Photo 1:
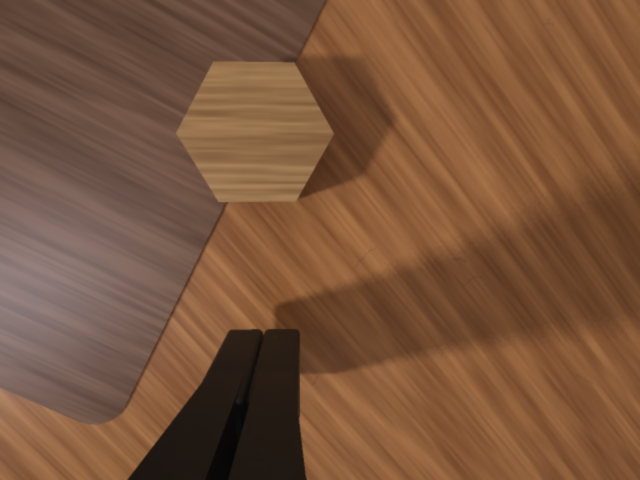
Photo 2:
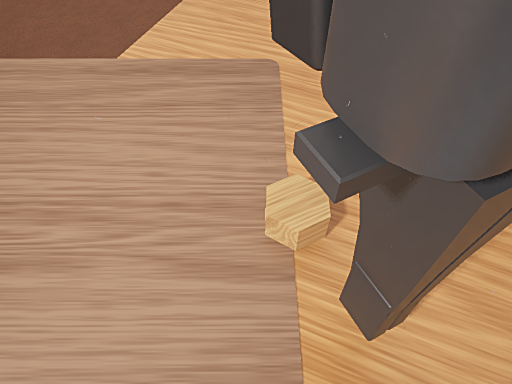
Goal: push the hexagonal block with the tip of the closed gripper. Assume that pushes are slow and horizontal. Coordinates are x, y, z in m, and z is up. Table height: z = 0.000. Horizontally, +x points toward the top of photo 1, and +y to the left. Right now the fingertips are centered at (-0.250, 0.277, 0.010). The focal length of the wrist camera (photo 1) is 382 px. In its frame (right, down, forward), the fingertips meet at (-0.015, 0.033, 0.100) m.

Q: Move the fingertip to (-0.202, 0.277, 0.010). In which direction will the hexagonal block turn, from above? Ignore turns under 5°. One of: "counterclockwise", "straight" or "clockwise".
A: straight
